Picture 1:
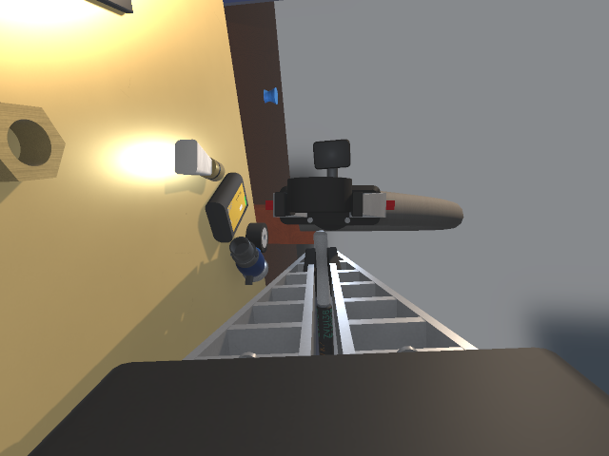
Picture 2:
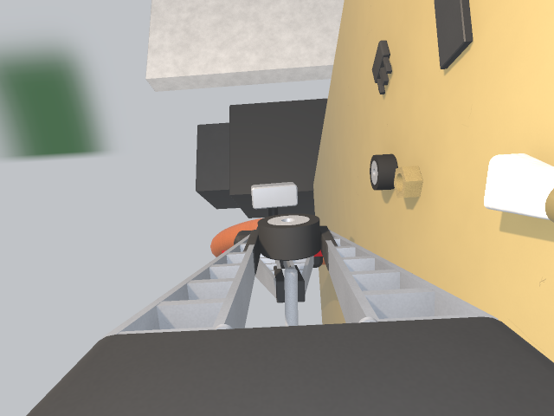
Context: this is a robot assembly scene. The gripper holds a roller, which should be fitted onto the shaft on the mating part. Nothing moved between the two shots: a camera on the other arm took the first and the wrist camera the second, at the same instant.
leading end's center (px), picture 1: (319, 212)
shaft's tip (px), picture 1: (320, 231)
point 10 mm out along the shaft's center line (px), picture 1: (319, 214)
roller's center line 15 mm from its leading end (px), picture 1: (319, 186)
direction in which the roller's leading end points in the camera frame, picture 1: [0.00, 1.00, 0.06]
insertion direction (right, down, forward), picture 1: [0.06, 0.99, 0.16]
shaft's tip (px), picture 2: (290, 268)
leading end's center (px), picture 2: (290, 250)
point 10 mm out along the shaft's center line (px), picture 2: (290, 252)
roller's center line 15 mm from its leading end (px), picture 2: (288, 226)
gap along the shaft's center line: 11.2 mm
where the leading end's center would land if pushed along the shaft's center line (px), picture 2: (290, 268)
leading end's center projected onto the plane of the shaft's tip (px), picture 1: (320, 231)
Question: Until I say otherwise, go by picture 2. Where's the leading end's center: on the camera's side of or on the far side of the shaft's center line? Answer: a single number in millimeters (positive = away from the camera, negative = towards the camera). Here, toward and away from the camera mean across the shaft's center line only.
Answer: 0.1
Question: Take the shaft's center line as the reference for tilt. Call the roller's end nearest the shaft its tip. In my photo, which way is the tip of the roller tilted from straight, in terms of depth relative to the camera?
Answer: Away from the camera
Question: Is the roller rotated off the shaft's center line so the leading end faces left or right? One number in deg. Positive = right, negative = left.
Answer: 3
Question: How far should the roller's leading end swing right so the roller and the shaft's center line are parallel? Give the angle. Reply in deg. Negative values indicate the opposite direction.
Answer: -3
